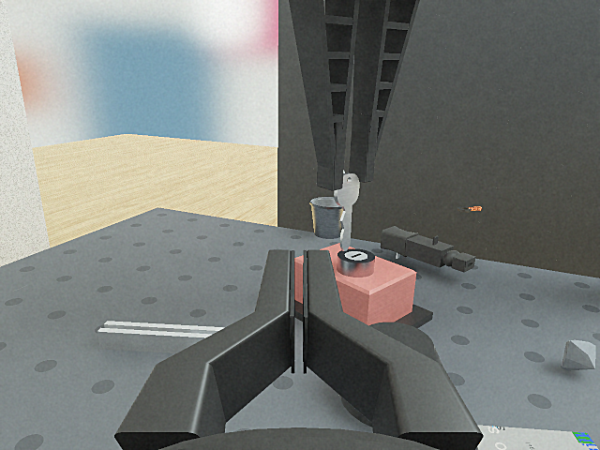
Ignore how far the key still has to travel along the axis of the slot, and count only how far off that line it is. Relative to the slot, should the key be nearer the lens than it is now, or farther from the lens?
Farther

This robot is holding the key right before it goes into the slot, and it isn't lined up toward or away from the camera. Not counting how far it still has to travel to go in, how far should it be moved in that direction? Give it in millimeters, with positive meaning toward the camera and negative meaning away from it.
-8.8 mm

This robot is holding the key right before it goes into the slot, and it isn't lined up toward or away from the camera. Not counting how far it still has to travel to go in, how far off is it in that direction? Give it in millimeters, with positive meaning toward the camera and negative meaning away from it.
+8.8 mm

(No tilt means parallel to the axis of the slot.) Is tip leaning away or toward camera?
toward

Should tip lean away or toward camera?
away

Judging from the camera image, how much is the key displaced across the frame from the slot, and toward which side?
7.7 mm toward the left

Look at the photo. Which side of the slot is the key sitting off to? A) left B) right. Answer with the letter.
A

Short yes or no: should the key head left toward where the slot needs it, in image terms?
No
